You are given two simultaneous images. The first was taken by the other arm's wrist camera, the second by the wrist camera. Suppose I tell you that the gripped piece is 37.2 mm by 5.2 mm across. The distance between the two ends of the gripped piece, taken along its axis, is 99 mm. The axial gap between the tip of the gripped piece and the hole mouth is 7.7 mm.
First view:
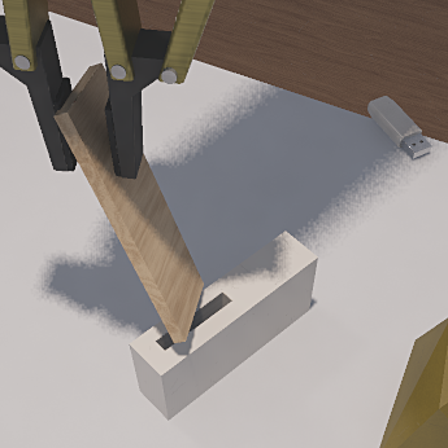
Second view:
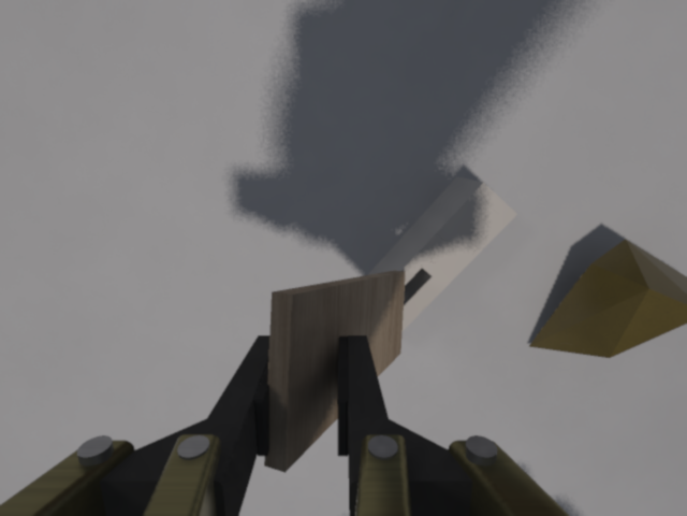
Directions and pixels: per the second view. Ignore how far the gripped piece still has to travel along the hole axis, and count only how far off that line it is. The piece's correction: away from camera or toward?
Toward the camera.

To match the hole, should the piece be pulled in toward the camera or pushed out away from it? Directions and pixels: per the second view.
Pulled in

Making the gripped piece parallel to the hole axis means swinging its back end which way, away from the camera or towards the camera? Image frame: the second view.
Away

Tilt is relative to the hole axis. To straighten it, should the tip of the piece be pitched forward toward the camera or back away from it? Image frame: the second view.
The tip should be pitched forward toward the camera.

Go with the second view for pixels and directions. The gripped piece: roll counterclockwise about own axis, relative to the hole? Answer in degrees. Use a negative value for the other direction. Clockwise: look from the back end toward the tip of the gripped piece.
40

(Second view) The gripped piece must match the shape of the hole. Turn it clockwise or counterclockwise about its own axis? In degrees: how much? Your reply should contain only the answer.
Clockwise, 40 degrees
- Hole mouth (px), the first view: (194, 320)
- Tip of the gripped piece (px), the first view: (189, 312)
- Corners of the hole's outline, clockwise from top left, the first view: (155, 340), (222, 291), (232, 300), (165, 350)
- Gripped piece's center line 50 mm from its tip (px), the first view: (140, 213)
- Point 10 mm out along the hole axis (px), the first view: (193, 306)
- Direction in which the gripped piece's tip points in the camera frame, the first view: [0.34, 0.68, 0.65]
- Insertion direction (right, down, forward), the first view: [0.01, 0.48, 0.88]
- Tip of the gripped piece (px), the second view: (397, 311)
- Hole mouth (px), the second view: (398, 301)
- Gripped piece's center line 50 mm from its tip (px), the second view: (359, 334)
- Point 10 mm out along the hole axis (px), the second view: (401, 310)
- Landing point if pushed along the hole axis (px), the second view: (395, 305)
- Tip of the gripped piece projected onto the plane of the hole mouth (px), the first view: (190, 323)

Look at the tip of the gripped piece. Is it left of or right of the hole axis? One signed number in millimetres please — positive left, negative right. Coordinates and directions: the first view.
1.8

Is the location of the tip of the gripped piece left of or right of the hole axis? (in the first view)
Left
